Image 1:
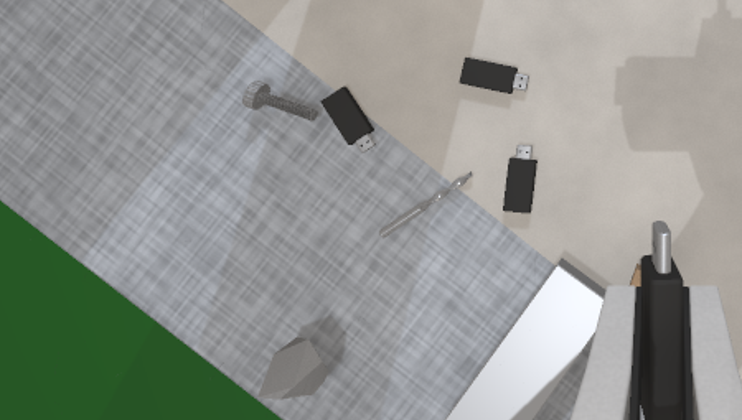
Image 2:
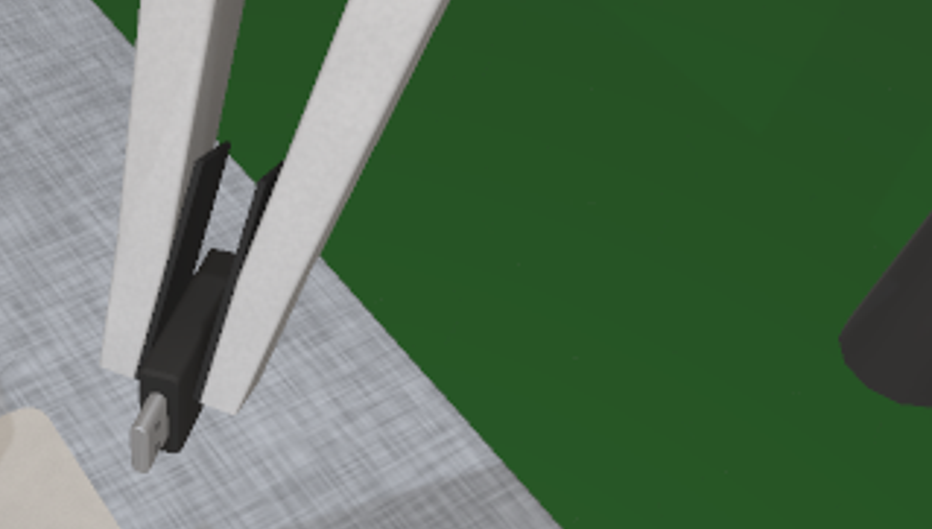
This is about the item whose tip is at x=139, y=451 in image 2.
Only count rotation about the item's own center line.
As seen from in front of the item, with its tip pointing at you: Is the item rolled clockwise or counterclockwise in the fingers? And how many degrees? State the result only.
Counterclockwise, 9°
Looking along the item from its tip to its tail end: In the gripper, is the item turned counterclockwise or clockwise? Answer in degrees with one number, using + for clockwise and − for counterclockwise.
-9
